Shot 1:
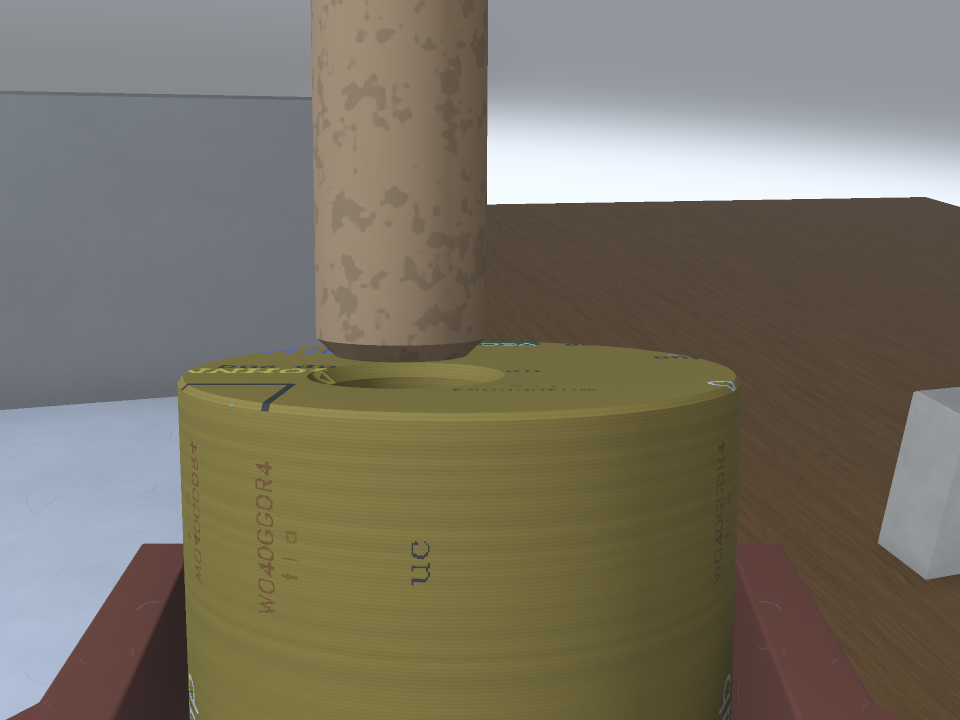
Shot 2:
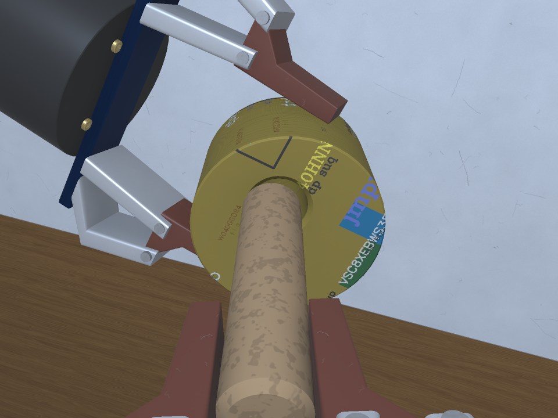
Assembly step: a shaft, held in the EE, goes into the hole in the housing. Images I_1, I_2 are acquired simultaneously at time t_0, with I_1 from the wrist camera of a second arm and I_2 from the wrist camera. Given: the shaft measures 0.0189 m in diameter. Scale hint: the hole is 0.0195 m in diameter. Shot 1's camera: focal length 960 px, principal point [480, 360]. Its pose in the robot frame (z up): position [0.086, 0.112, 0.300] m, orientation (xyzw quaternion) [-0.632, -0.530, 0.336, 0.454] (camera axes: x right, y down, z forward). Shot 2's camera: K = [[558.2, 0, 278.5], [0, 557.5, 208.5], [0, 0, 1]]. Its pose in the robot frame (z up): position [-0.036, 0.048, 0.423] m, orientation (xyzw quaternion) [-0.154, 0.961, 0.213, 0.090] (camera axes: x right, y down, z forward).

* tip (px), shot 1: [401, 353]
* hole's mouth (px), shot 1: [406, 374]
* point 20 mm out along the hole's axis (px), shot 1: [404, 198]
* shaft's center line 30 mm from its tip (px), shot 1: [400, 78]
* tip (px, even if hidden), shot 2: [271, 206]
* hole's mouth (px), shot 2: [278, 207]
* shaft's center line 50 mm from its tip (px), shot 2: [268, 298]
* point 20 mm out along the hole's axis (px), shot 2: [279, 237]
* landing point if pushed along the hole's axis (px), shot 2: [271, 203]
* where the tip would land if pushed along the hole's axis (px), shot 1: [401, 377]
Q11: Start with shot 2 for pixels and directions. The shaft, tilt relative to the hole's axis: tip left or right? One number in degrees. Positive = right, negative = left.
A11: +0.7
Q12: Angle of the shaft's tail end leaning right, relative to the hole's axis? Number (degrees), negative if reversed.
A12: -0.7
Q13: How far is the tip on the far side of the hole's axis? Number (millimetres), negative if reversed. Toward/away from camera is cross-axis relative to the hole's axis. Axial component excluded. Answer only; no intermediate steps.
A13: -2
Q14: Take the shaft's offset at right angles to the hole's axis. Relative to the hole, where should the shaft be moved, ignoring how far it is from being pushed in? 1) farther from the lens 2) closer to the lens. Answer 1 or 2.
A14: 1
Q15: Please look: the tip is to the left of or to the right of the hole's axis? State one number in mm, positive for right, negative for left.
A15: -2
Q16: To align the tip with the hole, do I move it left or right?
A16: right
